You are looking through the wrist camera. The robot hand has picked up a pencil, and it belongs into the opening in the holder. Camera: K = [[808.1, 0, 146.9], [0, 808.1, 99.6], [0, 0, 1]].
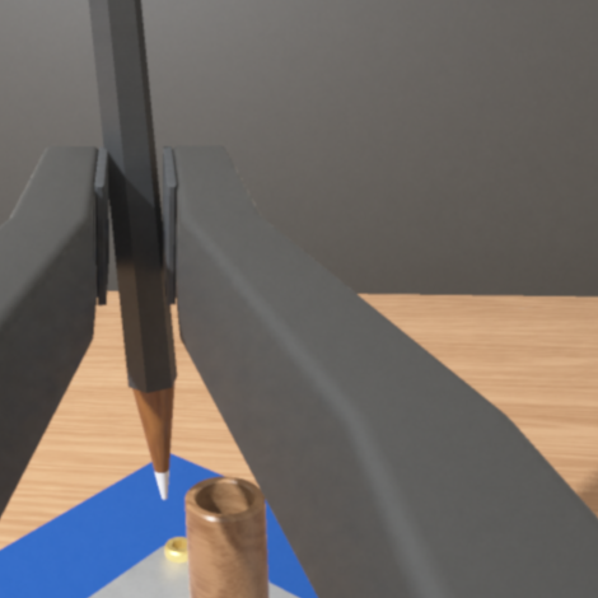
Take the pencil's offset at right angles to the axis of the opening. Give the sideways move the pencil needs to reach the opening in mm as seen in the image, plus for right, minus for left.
+10.3 mm
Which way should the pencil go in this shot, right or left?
It should go right.
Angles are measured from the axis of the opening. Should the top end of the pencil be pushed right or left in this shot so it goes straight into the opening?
Right.
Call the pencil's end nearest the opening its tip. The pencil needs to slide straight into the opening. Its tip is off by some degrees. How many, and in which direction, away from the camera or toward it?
2 degrees, away from the camera.
